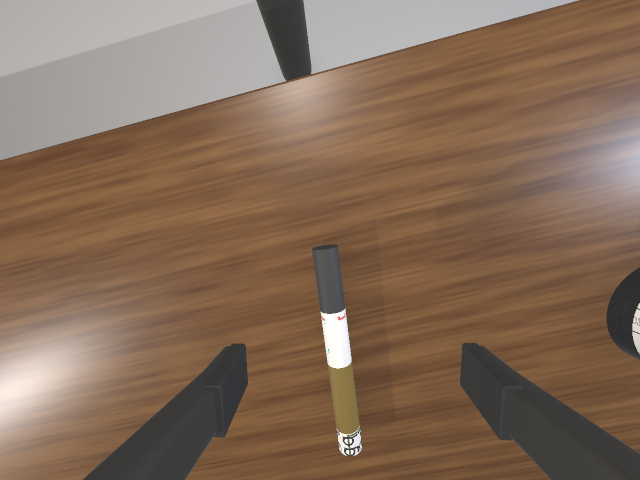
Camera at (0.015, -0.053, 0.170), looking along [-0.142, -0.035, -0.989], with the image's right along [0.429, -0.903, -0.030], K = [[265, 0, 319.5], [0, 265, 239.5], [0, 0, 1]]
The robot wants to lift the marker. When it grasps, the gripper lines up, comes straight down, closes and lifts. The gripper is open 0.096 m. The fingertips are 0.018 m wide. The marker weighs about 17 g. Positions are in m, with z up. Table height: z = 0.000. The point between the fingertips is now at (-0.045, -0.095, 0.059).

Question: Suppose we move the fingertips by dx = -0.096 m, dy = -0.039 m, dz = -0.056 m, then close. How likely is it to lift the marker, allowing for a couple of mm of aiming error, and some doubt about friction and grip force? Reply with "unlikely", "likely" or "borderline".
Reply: borderline

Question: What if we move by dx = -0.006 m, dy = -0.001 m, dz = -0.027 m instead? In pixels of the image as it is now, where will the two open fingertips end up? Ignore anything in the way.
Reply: (259, 344) and (432, 343)

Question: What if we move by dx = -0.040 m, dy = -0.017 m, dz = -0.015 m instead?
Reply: (254, 422) and (435, 423)

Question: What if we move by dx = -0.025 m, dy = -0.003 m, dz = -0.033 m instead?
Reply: (252, 366) and (415, 366)

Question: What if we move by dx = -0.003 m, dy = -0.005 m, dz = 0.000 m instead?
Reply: (254, 374) and (467, 374)

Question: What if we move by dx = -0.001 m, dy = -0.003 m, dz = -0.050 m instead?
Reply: (273, 320) and (424, 320)

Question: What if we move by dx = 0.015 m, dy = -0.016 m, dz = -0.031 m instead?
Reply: (299, 320) and (472, 319)

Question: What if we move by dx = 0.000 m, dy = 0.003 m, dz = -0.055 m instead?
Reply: (268, 311) and (414, 310)
